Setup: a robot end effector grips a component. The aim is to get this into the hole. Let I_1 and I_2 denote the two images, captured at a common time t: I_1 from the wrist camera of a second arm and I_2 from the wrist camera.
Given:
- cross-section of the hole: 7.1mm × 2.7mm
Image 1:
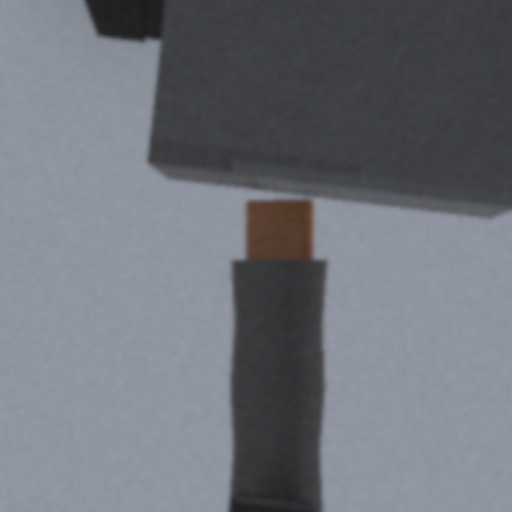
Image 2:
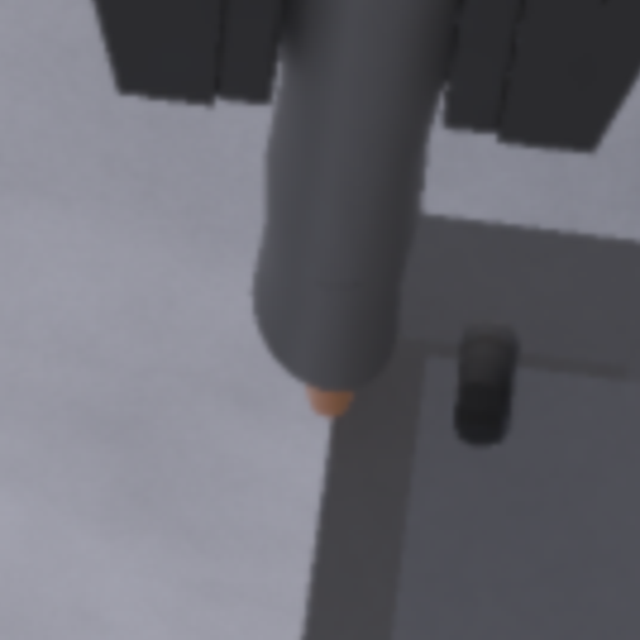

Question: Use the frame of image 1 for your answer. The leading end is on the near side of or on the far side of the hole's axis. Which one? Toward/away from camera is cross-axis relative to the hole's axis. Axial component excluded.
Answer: far side
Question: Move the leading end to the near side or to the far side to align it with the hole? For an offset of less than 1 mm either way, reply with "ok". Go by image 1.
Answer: near side
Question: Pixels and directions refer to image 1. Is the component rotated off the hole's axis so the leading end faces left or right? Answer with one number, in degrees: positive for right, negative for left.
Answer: -6.9
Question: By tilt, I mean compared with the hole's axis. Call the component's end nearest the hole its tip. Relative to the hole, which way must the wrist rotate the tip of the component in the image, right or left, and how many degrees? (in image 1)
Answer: Right, 6.9 degrees
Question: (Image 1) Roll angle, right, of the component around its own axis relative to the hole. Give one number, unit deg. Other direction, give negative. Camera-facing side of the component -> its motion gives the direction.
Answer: -22.3
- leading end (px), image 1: [279, 199]
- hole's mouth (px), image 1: [273, 187]
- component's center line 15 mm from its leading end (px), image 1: [277, 374]
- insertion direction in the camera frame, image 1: [0.12, -0.97, -0.20]
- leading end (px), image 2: [317, 360]
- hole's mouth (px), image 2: [485, 382]
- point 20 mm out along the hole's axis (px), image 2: [546, 103]
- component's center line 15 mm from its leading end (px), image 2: [342, 191]
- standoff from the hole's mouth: 0.5 mm
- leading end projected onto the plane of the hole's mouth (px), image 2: [316, 367]
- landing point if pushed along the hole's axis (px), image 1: [280, 194]
